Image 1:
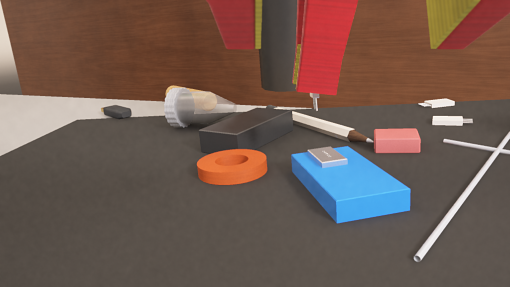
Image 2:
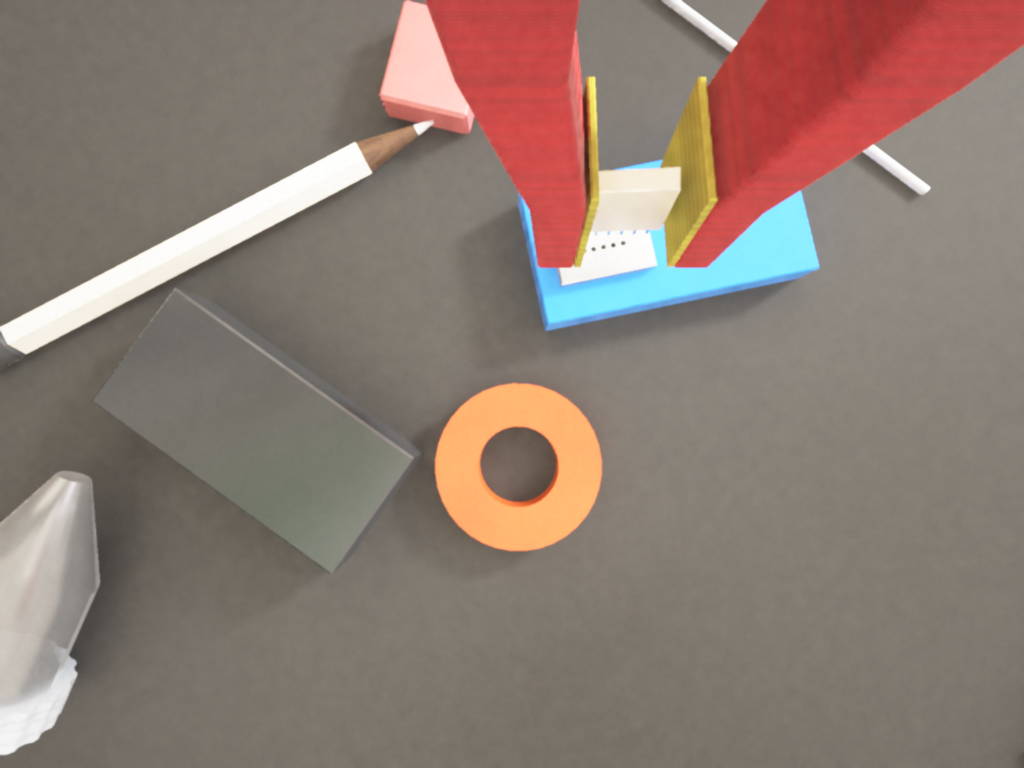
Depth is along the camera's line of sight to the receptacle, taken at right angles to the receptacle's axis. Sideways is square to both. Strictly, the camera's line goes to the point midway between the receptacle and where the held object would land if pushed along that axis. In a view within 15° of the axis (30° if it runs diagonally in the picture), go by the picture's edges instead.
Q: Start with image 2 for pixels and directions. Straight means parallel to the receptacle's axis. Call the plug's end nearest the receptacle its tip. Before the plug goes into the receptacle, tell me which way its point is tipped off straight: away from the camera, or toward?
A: Away
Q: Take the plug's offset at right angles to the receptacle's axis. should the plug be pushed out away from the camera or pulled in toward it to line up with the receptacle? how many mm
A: pushed out away from the camera, 4.6 mm
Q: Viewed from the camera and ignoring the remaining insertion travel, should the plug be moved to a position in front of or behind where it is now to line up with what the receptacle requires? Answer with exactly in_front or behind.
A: behind
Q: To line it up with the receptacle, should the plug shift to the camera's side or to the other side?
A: the other side
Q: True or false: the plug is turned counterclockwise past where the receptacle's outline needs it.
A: False
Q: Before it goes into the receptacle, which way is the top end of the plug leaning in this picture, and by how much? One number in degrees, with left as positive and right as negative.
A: 5°
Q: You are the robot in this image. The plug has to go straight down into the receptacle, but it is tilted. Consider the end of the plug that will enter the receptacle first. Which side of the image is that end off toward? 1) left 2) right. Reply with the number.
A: 2
